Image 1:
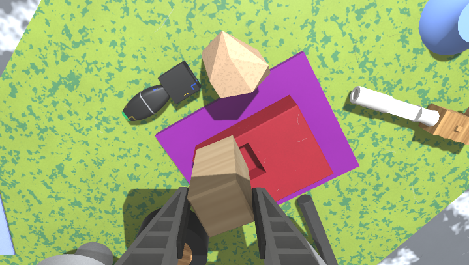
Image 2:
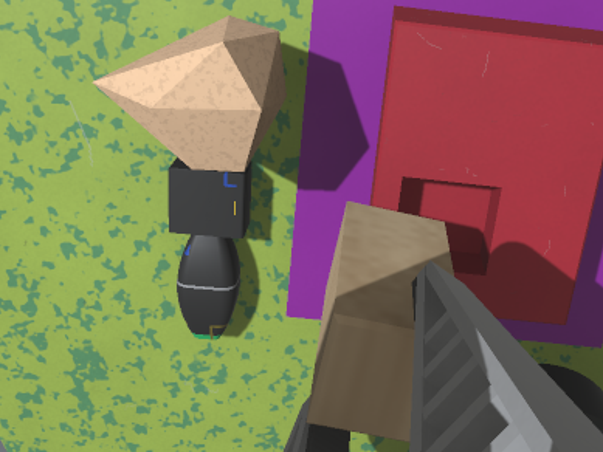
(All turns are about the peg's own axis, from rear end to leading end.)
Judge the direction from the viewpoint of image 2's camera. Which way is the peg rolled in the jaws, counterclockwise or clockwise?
Counterclockwise
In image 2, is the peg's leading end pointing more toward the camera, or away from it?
Away
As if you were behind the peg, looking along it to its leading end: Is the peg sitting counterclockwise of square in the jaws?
Yes
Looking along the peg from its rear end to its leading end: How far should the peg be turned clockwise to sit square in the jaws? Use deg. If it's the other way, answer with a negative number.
24
